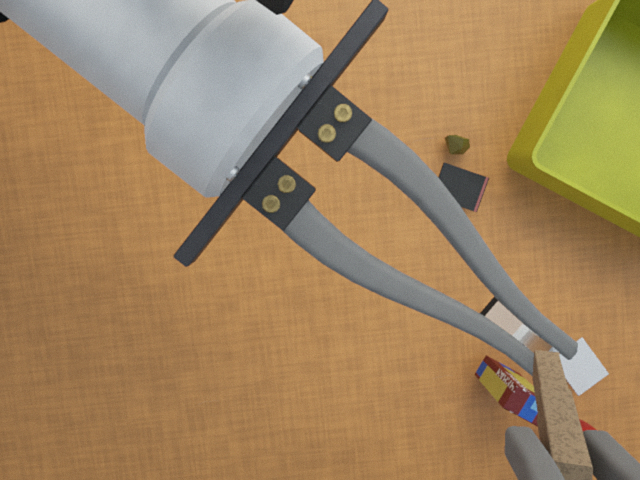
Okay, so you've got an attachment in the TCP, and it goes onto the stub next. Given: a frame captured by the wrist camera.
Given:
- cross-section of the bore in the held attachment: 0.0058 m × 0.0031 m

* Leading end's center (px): (545, 365)
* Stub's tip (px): (550, 356)
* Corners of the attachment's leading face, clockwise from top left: (534, 349), (558, 351), (556, 381), (532, 379)
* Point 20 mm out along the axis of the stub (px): (571, 372)
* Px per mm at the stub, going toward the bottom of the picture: 3.1
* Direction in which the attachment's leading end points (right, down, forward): [0.28, -0.23, 0.93]
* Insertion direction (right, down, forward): [0.11, -0.03, 0.99]
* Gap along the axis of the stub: 11.7 mm
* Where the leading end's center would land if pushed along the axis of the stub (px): (534, 356)
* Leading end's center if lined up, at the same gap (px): (562, 365)
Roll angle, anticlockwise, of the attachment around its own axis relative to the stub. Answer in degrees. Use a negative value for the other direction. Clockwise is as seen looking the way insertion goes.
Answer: 38.2
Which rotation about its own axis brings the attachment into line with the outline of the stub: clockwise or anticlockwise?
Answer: Clockwise
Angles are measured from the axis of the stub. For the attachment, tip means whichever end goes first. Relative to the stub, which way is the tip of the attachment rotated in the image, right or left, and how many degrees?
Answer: Right, 10.1 degrees
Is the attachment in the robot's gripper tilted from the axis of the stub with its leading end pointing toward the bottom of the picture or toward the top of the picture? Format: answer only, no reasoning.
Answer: Up
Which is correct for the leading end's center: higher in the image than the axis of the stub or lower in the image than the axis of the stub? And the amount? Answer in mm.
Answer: Lower, 0.2 mm
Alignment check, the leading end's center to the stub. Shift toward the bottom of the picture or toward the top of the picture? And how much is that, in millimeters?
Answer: Up, 0.2 mm
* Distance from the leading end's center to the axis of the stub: 4.9 mm
